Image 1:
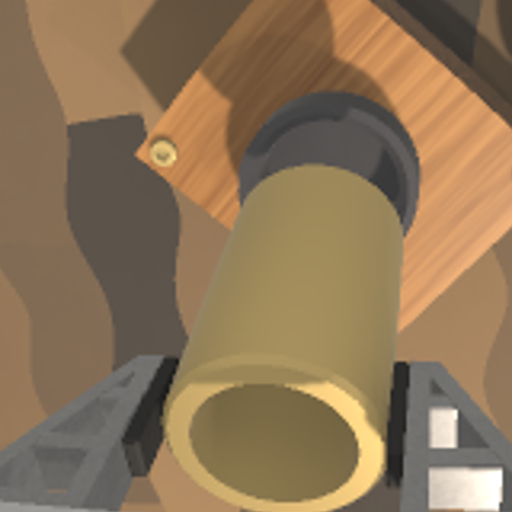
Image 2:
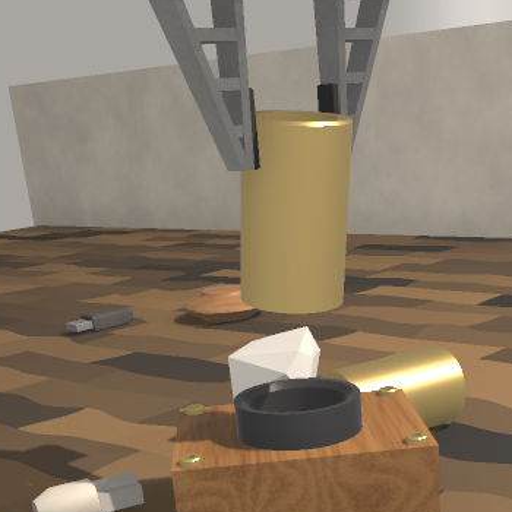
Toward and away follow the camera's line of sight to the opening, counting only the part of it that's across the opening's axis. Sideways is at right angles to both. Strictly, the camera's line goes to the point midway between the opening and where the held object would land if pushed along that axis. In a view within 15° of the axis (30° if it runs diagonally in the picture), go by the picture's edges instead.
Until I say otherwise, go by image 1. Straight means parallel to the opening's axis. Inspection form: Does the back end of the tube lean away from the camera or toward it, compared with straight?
The back end leans 7.2° away from the camera.

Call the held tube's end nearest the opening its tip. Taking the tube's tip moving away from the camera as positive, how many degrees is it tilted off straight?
-7.2°

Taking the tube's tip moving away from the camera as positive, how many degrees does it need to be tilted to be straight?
7.2°

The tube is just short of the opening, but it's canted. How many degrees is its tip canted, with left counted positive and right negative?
+3.4°

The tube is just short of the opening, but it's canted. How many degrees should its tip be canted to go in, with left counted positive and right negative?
-3.4°

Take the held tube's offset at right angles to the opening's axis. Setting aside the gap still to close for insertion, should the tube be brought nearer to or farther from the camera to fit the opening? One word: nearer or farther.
farther

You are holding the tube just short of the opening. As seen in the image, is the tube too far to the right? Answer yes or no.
Yes

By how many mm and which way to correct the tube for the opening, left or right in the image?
1.8 mm left

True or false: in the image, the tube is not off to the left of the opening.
True
